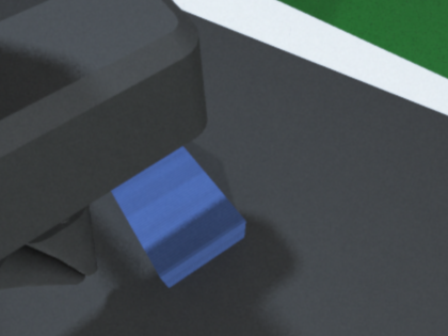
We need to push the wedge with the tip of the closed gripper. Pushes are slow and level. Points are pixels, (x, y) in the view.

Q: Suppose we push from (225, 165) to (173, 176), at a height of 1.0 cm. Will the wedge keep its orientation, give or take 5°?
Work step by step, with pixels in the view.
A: In the view, it goes mostly left.
The center of mass is at (178, 213).
The push's line passes above the center of mass.
Pushing left, above the center of mass, turns it counterclockwise.
Answer: No
